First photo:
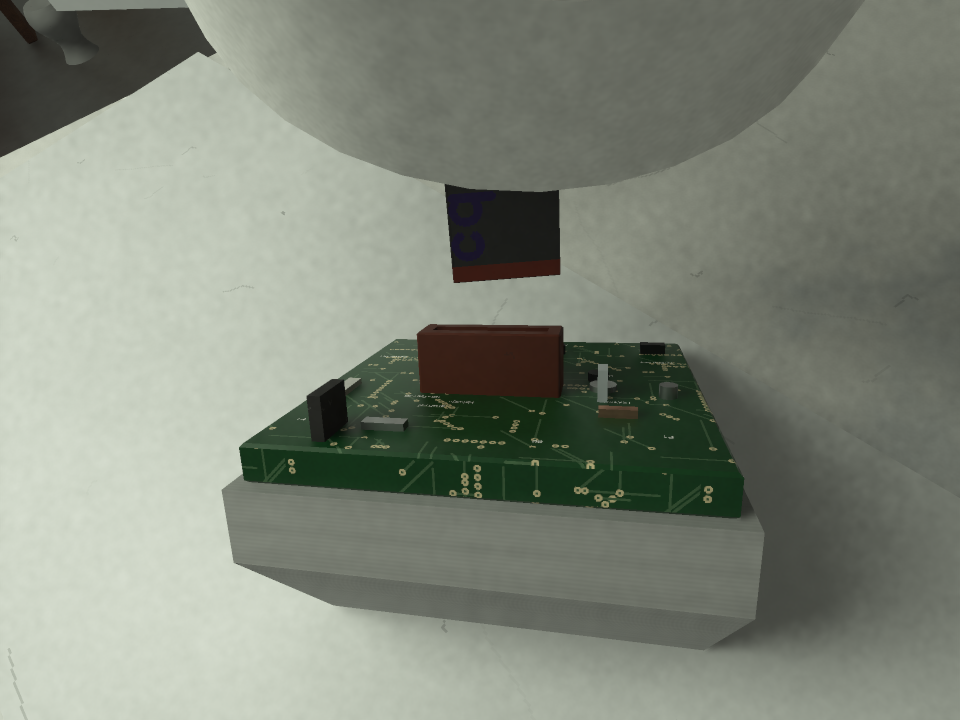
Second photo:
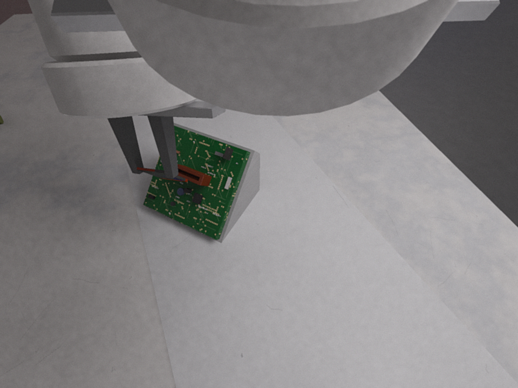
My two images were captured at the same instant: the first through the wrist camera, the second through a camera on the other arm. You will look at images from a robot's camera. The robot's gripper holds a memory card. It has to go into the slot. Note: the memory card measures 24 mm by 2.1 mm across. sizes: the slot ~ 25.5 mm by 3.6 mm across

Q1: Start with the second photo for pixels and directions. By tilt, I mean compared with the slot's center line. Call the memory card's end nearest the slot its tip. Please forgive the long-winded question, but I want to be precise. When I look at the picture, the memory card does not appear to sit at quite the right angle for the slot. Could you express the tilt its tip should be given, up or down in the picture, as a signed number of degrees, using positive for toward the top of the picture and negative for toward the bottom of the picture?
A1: +7°
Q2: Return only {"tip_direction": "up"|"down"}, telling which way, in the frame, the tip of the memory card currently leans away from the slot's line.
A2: {"tip_direction": "down"}
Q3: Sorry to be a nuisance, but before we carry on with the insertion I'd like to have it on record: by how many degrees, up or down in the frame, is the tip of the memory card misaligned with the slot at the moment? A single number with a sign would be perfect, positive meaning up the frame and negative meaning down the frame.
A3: -7°
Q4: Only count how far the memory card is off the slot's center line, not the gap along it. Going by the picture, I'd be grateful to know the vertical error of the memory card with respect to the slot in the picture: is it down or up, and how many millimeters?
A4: Down, 5.7 mm
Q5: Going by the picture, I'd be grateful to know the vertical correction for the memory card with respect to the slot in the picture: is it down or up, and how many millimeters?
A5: Up, 5.7 mm
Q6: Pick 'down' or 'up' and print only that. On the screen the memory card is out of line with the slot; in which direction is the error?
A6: down
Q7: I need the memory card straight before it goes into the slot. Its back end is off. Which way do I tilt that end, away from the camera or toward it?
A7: Away from the camera.
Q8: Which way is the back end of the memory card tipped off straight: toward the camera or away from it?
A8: The back end is tipped toward the camera.
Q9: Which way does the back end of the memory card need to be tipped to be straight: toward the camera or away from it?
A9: The back end needs to be tipped away from the camera.
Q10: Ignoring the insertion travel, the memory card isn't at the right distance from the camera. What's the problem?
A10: It's too far from the camera.
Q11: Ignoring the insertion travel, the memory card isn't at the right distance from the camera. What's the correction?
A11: Bring it closer to the camera.
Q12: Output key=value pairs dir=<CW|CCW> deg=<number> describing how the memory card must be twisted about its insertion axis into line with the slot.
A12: dir=CW deg=13
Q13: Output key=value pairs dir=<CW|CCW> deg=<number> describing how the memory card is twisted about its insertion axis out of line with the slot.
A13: dir=CCW deg=13
